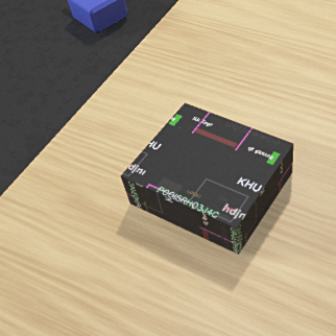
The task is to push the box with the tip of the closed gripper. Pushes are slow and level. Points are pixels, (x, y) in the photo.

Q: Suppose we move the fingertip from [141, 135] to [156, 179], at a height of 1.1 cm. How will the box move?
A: It slides, and turns counterclockwise by about 25° (seen from above).

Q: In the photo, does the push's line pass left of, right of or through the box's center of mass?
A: Left of it

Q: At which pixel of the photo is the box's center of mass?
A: [210, 174]

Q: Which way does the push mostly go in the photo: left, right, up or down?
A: down
